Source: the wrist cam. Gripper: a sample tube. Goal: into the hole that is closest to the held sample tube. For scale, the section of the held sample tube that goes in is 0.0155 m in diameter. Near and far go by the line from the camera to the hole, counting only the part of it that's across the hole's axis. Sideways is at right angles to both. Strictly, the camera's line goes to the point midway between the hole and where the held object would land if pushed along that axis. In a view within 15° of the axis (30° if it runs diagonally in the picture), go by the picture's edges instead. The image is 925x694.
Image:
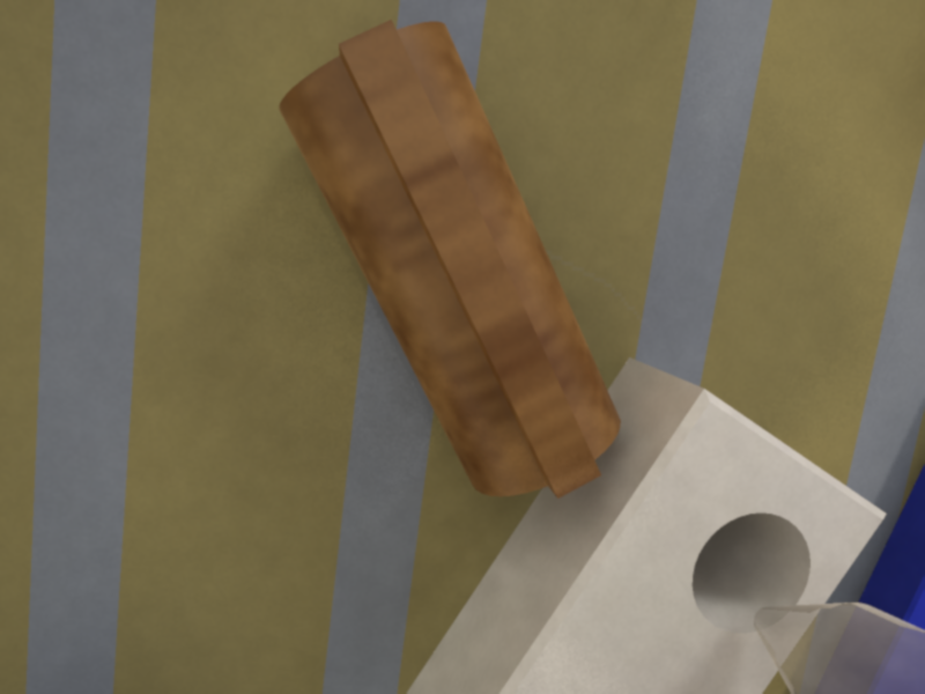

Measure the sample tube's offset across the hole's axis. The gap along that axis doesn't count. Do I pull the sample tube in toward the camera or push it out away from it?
Pull it in toward the camera, 3.8 mm.
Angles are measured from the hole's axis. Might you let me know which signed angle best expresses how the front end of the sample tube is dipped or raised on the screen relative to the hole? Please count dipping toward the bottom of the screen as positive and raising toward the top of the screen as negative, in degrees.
+10°
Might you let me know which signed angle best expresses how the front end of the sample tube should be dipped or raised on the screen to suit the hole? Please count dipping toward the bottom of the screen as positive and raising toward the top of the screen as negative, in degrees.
-10°
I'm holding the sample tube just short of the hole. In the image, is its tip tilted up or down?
Down
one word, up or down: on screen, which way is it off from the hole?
down
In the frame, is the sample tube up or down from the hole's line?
It's down from the line in the frame.
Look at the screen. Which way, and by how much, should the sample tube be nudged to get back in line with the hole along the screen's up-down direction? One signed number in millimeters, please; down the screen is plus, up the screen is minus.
-3.7 mm
